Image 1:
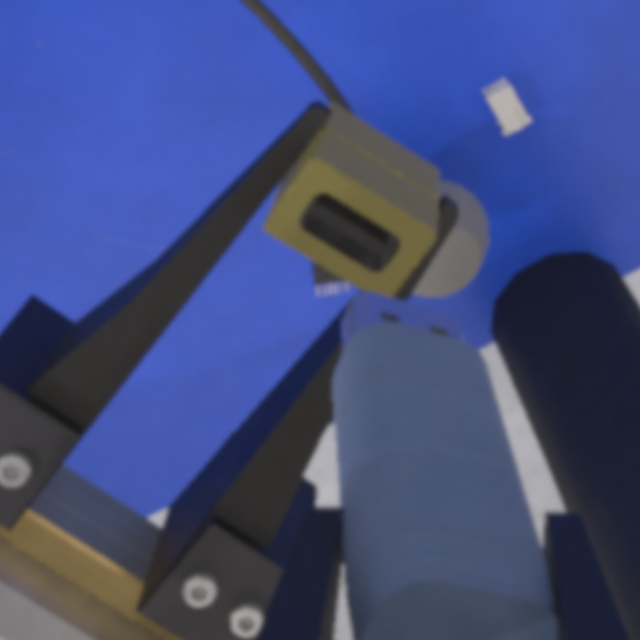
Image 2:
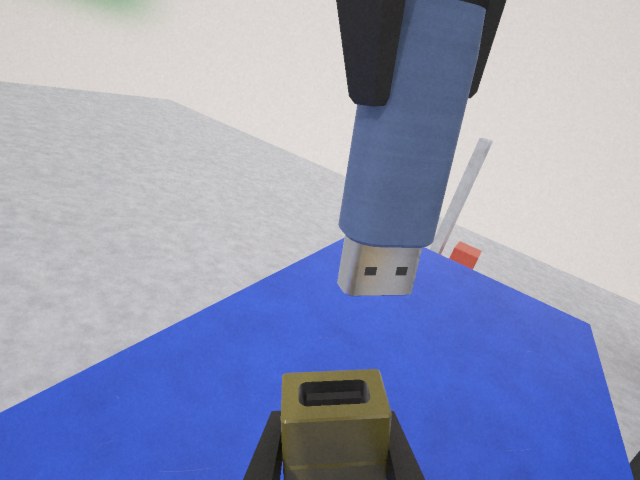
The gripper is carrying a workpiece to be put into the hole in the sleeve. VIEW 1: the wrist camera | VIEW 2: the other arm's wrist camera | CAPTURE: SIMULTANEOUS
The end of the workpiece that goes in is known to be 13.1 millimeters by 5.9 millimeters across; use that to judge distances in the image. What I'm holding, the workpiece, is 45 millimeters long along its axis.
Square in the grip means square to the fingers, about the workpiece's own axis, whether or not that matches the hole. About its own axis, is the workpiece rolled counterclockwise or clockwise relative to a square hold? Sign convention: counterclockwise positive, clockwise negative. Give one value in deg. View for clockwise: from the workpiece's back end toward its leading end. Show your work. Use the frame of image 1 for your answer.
Across its leading end, its midline runs from (346, 308) to (453, 338)
Square in the fingers, that would run from (342, 327) to (457, 321)
So it's rolled about 21° clockwise
Final answer: -21
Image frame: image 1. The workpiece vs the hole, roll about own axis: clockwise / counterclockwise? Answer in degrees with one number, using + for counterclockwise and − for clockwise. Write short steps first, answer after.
Across its leading end, its midline runs from (346, 308) to (453, 338)
Matched to the hole, that would run from (352, 298) to (447, 348)
So it's rolled about 13° counterclockwise
Final answer: +13
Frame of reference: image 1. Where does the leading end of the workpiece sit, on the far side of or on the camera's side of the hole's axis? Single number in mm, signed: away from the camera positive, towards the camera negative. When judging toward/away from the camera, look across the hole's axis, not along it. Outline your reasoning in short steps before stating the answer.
Image 1: leading end at (400, 324), hole at (349, 233)
Image 2: leading end at (374, 288), hole at (334, 392)
Let g be the gap along the axis, d the offset away from image 1's camera, and s the offset to the right in image 1
s ≈ 7.7 mm
In image 1 it looks 8.9 mm out along the axis: 0.43 g + 0.9 d - 0.06 s = 8.9
In image 2 it looks 17.6 mm out along the axis: 0.73 g - 0.59 d + 0.36 s = 17.6
Solving: g = 20.7 mm, d = 0.5 mm
Final answer: +0.5
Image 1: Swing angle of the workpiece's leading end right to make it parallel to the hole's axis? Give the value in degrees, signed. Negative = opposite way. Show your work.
Leading end at (400, 324)
30 mm back along its center line: (433, 506)
If it were straight, that would be at (385, 499)
The difference has a component of 49.5 px right
At about 11.5 px/mm, that's 49.5 / 11.5 = 4.3 mm
Its back end leans asin(4.3 / 30) = 8° that way, so its leading end points left
Final answer: +8
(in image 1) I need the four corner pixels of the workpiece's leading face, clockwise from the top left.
(355, 286), (463, 317), (444, 360), (337, 331)
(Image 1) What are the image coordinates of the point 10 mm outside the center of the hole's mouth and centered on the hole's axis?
(342, 267)
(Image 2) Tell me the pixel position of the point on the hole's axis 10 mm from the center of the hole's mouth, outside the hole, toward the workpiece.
(334, 349)
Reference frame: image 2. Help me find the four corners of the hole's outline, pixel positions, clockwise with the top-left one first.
(298, 382), (366, 379), (371, 403), (298, 406)
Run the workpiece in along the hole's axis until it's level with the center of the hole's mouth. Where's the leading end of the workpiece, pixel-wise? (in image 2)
(368, 379)
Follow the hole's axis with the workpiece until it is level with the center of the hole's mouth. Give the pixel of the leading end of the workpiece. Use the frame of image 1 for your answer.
(407, 244)
